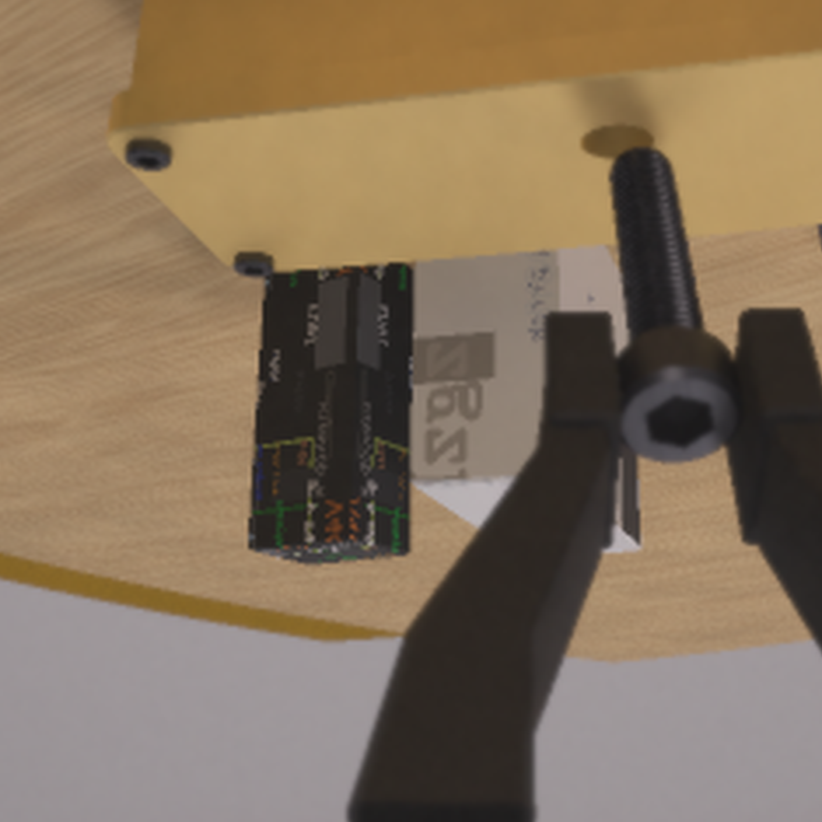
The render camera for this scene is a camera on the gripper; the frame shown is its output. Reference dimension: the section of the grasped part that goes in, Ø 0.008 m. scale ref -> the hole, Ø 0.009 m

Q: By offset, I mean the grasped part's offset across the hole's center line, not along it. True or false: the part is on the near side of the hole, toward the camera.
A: False
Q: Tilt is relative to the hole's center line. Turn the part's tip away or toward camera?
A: toward
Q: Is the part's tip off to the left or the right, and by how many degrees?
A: The left, 3°
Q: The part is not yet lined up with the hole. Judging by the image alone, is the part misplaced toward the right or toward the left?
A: Toward the right
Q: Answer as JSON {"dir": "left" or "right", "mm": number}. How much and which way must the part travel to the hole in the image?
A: {"dir": "left", "mm": 2.7}
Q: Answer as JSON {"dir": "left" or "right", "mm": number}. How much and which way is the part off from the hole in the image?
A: {"dir": "right", "mm": 2.7}
